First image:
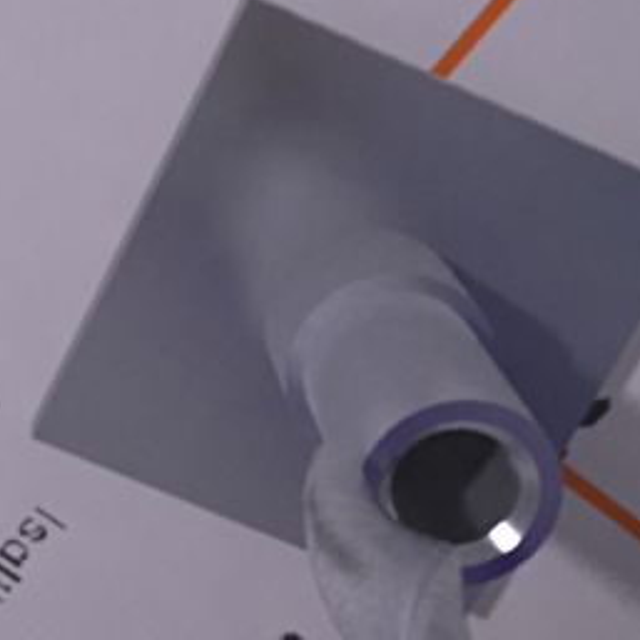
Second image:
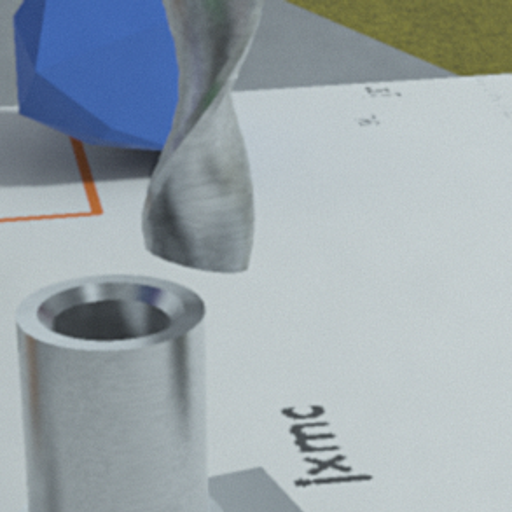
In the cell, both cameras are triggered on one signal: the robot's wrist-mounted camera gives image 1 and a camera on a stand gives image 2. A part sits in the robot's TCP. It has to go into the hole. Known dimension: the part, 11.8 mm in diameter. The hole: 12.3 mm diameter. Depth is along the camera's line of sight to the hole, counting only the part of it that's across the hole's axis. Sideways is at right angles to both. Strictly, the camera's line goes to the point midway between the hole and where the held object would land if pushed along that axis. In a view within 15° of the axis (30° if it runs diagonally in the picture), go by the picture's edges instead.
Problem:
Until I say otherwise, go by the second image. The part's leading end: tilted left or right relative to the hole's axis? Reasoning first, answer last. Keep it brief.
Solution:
Leading end at (196, 256)
20 mm back along its center line: (205, 76)
If it were straight, that would be at (192, 68)
The difference has a component of 11.9 px right
At about 10.07 px/mm, that's 11.9 / 10.07 = 1.2 mm
Its rear end leans asin(1.2 / 20) = 3° that way, so its leading end points left
So: left
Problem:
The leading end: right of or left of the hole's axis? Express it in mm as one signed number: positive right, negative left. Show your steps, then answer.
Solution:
Leading end at (196, 256), hole at (110, 310)
Gap along the axis ≈ 2.7 mm
Pushed straight in, it lands at (196, 280)
Its miss has a component of 86.8 px right
Scale that way ≈ 9.63 px/mm
Offset = 86.8 / 9.63 = 9.0 mm
So: +9.0
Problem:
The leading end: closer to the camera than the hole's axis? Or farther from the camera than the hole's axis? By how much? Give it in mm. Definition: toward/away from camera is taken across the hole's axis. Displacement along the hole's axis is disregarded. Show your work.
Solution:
The second image: leading end at (196, 256), hole at (110, 310)
The first image: leading end at (343, 500), hole at (459, 495)
Let g be the gap along the axis, d the offset away from the second image's camera, and s the offset to the right in the second image
s ≈ 9.0 mm
In the second image it looks 5.3 mm out along the axis: 0.92 g + 0.4 d - 0.01 s = 5.3
In the first image it looks -9.5 mm across the axis (right is positive): -0.96 d - 0.28 s = -9.5
Solving: g = 2.7 mm, d = 7.3 mm
So: farther, 7.3 mm
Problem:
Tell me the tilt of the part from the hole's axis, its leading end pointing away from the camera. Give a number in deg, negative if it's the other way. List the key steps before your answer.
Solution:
If it were straight, the part would be seen about 68° from end-on
It's seen about 62° from end-on
Its rear end leans 68 - 62 = 6° closer to the camera, so its leading end points farther from the camera
So: +6
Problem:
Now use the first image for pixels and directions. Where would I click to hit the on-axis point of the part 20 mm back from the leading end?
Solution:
(407, 606)
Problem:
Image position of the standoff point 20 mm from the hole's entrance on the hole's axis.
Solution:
(531, 625)
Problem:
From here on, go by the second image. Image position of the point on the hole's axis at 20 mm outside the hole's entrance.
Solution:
(102, 121)
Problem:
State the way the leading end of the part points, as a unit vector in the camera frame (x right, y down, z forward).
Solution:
[-0.04, 0.81, 0.58]
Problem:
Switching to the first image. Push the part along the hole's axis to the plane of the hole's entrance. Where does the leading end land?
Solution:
(337, 484)
